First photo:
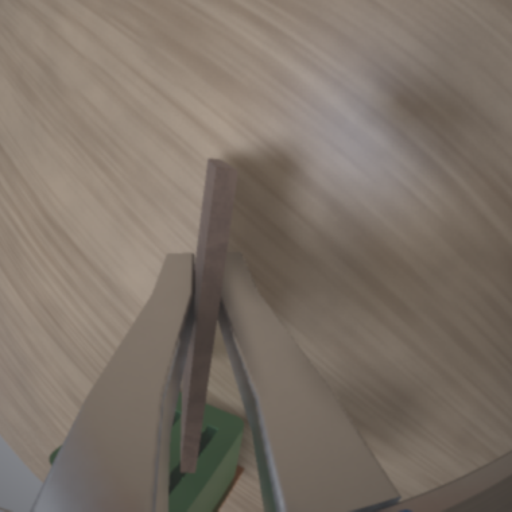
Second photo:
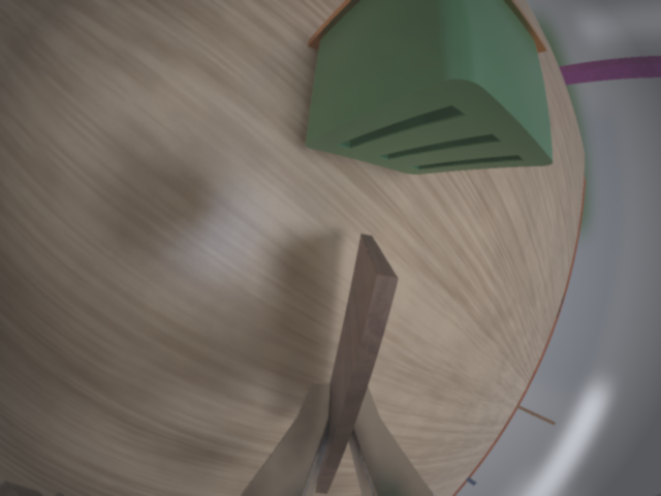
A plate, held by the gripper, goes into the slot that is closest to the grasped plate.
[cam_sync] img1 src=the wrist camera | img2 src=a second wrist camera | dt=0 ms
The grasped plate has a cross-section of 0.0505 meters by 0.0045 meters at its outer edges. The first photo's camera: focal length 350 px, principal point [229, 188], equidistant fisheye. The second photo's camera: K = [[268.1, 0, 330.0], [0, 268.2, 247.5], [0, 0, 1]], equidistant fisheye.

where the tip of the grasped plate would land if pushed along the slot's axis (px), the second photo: [384, 130]
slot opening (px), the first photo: [184, 465]
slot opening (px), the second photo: [388, 131]
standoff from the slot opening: 35 mm
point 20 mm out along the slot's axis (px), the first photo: [184, 440]

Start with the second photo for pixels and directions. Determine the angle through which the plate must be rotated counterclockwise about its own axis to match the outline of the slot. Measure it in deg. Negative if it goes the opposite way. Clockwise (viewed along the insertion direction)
-30.4
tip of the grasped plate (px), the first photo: [187, 419]

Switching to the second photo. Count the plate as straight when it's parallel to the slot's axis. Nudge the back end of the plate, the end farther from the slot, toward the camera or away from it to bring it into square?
Toward the camera

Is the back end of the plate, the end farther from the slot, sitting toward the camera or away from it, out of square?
Away from it
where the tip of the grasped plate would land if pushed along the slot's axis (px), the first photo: [187, 466]
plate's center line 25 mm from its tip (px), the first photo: [193, 366]

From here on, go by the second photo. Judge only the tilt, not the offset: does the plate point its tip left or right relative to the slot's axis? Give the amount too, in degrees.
5.0° right

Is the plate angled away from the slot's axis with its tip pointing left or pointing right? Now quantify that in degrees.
5.0° right
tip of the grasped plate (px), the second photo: [374, 248]

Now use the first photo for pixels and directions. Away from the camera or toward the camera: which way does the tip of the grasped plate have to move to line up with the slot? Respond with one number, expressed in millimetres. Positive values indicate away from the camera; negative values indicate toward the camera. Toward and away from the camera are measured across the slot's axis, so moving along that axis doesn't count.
+1
